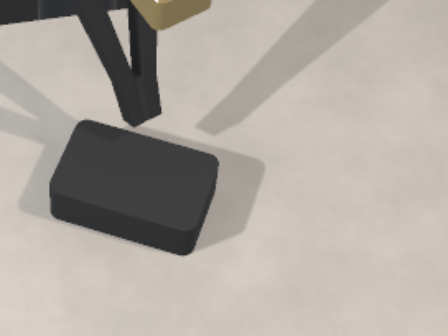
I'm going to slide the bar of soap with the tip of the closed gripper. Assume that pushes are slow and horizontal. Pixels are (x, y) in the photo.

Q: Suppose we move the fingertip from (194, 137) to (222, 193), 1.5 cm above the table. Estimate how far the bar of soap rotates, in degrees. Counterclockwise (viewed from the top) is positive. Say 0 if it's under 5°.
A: -24

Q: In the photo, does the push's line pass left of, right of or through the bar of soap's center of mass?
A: Right of it

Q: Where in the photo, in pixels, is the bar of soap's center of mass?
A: (134, 186)
